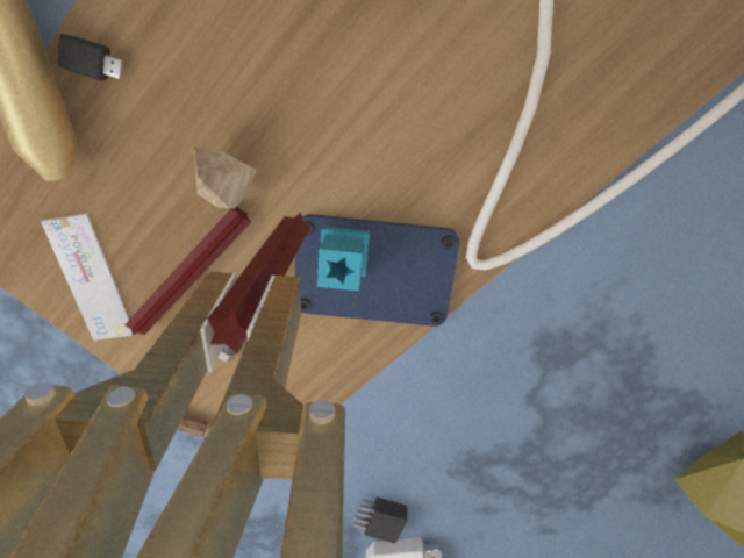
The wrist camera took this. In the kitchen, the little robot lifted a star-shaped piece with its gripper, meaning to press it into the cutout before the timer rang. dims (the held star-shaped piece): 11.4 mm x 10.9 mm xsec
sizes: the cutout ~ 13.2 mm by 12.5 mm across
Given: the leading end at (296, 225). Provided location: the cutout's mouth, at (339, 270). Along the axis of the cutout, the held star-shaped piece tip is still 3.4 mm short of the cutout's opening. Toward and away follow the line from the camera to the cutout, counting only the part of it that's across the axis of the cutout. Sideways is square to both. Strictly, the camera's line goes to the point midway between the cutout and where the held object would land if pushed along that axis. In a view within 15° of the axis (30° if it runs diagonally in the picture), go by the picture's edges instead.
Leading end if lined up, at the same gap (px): (338, 273)
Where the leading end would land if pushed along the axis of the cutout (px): (298, 222)

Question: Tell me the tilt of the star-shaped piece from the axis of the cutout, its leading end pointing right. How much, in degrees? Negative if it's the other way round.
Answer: 0

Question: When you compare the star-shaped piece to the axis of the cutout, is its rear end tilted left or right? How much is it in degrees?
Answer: 0°

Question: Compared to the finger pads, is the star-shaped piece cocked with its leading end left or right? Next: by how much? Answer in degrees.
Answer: 0°

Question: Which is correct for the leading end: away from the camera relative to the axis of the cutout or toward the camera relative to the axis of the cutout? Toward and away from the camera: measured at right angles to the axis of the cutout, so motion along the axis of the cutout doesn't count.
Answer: Toward

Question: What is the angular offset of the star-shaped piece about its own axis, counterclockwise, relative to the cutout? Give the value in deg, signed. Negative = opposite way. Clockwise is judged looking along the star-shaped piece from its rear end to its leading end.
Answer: 3
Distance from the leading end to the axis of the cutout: 26.5 mm
